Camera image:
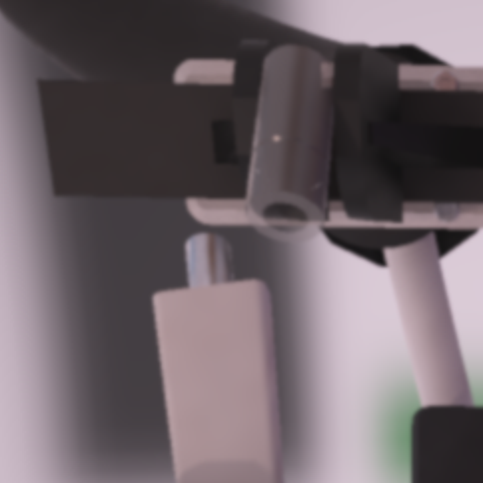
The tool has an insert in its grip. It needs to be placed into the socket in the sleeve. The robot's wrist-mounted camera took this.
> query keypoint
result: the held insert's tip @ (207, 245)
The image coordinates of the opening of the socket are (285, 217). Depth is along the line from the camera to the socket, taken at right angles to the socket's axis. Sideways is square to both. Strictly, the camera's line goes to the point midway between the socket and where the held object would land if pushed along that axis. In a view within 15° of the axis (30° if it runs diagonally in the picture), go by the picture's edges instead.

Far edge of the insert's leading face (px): (207, 256)
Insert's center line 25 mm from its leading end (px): (228, 448)
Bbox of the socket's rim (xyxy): [262, 202, 308, 232]
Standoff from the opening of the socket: 7 mm
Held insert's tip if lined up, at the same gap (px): (280, 265)
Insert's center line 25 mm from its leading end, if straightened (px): (178, 442)
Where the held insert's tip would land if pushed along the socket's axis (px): (215, 196)

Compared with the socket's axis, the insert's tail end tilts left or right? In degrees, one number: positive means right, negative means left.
11.1

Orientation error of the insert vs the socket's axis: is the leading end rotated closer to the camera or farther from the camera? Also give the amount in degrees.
Closer, 2.3°

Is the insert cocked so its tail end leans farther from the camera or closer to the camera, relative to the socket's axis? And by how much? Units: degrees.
Farther, 2.3°

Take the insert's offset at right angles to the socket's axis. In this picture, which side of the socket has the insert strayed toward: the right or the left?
It has strayed toward the left.

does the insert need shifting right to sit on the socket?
yes

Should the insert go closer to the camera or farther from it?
Farther

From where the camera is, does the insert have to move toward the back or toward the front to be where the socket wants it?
back
